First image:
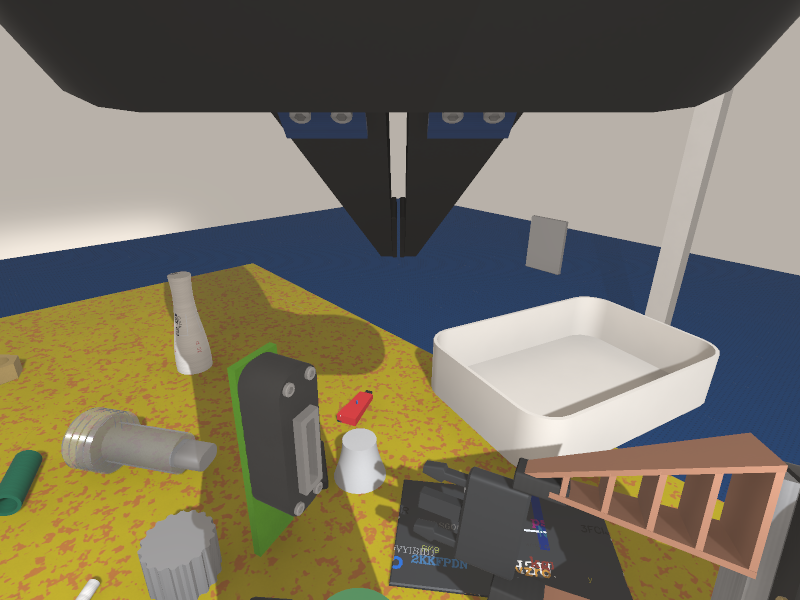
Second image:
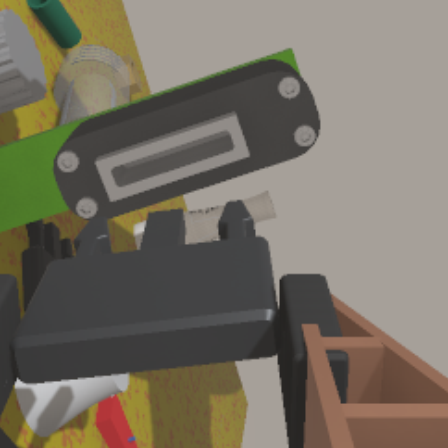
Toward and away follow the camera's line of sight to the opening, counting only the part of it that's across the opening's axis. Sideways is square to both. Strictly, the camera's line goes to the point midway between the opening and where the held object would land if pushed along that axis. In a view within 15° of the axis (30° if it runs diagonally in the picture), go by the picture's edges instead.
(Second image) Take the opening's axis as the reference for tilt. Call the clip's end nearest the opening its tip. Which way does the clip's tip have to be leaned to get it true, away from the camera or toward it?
Away
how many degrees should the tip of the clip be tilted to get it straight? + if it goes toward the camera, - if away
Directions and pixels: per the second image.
-4°
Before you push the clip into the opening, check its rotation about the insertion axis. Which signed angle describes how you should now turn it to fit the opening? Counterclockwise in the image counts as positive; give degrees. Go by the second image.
+11°
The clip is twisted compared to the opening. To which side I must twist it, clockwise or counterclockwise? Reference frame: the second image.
Counterclockwise
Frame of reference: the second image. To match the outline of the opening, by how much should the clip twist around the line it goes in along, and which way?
Anticlockwise, 11°.
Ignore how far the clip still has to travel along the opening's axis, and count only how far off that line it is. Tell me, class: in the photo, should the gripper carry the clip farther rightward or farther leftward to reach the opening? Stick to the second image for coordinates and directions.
It should carry it farther leftward.
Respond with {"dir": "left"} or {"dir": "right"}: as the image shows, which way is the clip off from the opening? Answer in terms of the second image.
{"dir": "right"}
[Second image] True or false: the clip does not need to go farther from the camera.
False
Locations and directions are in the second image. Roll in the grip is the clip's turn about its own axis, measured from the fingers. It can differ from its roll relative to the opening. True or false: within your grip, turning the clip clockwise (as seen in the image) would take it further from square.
False
